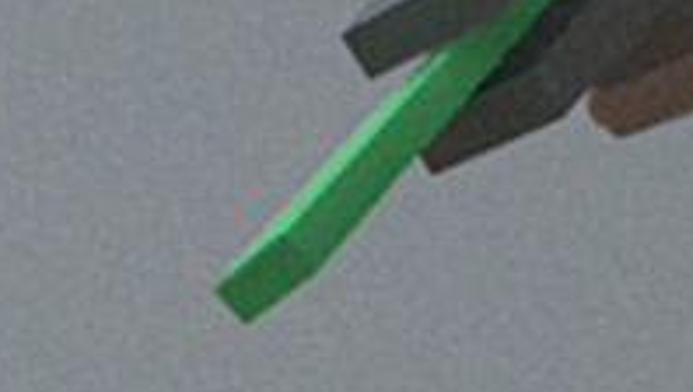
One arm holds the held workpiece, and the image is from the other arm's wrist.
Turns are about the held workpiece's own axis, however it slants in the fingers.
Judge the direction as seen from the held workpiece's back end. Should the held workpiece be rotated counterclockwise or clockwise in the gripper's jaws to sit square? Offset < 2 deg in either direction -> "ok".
Counterclockwise
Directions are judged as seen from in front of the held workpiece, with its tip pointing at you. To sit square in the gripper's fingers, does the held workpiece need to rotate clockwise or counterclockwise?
Clockwise
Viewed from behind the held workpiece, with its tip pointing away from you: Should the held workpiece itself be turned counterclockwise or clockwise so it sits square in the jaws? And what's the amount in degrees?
11.4 deg counterclockwise
